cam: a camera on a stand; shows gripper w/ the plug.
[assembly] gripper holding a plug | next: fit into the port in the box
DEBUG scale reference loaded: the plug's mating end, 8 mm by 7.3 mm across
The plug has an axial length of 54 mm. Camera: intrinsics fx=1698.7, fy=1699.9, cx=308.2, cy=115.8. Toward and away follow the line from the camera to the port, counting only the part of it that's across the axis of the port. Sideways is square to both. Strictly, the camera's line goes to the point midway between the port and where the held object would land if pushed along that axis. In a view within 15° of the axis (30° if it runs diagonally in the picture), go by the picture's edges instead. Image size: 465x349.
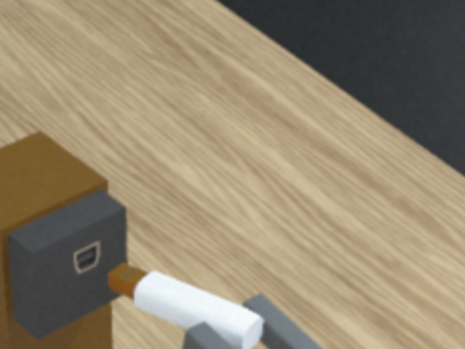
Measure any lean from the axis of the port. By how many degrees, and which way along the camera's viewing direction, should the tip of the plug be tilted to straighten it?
9° away from the camera
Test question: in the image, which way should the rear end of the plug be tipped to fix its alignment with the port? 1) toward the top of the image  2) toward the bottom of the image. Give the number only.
2
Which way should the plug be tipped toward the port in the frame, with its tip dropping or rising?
rising
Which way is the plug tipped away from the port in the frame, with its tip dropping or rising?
dropping
